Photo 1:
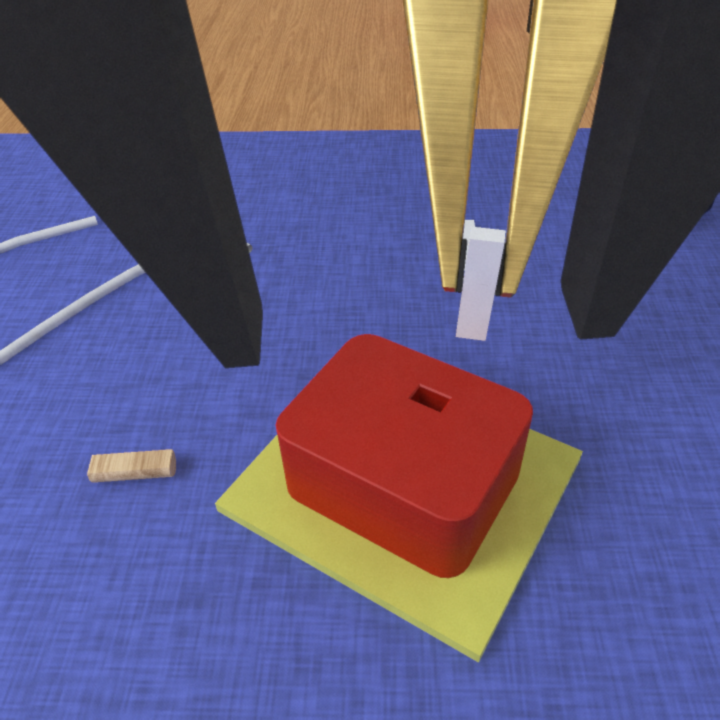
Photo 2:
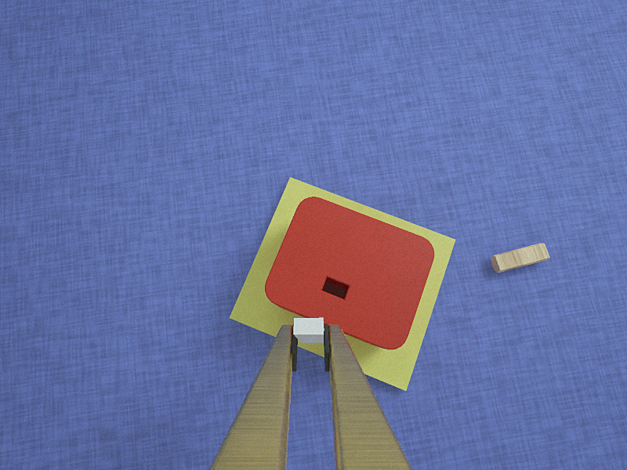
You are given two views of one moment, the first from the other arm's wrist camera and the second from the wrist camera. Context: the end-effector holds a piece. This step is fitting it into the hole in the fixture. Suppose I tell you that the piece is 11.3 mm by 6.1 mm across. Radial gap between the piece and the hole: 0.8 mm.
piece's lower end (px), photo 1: [471, 332]
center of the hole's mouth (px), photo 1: [430, 397]
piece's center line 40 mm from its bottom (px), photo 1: [484, 254]
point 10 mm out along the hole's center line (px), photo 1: [431, 379]
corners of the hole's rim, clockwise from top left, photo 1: [420, 385], [450, 397], [440, 411], [410, 397]
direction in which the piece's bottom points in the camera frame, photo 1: [0.00, 0.63, 0.78]
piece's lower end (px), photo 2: [312, 336]
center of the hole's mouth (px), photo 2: [335, 288]
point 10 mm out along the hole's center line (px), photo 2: [336, 286]
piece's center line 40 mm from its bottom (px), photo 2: [309, 328]
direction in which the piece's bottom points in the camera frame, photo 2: [0.04, 0.32, 0.95]
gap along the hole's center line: 12.3 mm
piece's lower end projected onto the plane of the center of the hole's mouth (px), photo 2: [312, 335]
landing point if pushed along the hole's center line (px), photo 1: [468, 355]
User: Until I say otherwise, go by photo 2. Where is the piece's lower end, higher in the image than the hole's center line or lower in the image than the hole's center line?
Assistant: lower
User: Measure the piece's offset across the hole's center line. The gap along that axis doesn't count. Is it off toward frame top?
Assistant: No
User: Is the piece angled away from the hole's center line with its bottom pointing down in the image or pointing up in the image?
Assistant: down
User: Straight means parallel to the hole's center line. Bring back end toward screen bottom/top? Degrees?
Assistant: Toward screen bottom, 6°
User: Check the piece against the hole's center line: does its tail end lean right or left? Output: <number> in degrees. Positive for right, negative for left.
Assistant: -2
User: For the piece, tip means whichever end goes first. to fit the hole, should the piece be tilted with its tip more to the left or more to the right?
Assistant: left
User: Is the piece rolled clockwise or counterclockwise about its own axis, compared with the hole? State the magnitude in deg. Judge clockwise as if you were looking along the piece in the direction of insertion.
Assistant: counterclockwise, 22°
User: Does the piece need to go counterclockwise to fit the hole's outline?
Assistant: No
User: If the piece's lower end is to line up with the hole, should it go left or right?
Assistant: right
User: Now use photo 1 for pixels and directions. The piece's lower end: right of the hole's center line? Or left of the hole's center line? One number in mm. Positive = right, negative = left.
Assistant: 13.2
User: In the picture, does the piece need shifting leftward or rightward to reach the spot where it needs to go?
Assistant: It needs shifting leftward.
